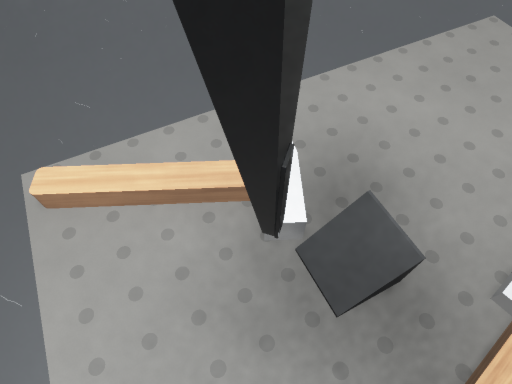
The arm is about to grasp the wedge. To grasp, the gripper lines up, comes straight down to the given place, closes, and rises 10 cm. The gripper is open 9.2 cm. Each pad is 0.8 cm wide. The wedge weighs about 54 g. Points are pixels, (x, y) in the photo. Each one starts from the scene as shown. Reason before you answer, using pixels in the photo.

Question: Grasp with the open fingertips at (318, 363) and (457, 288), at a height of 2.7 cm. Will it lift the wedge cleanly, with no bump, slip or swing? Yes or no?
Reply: Way in: clear.
Between the pads: nothing. They close 1.6 cm to the side of it.
Answer: No

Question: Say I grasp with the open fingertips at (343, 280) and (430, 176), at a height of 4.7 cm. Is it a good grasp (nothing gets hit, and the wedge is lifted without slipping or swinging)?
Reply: Way in: clear.
Between the pads: nothing. They close 0.5 cm short of it.
Answer: No
